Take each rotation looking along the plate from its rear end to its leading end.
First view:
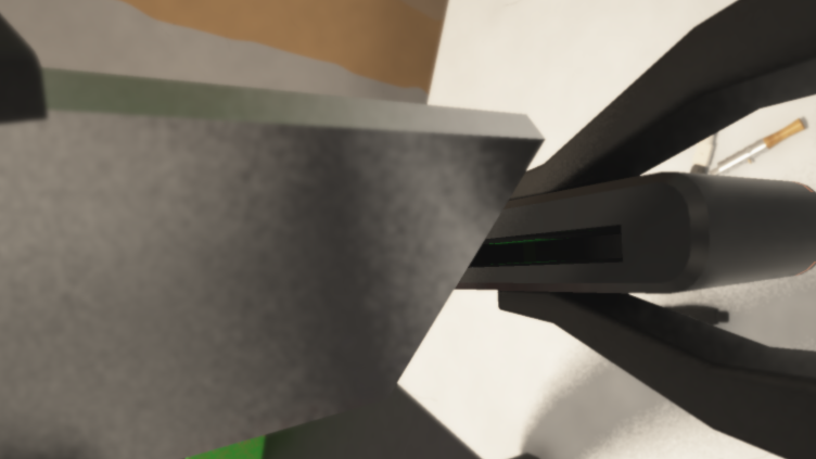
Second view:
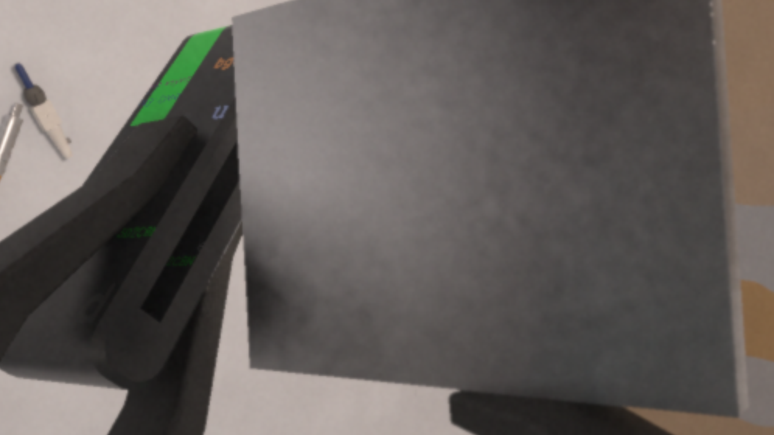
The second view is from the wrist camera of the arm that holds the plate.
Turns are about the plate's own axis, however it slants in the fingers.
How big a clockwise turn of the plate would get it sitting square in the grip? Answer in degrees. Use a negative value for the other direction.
-2
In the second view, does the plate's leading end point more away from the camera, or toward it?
away
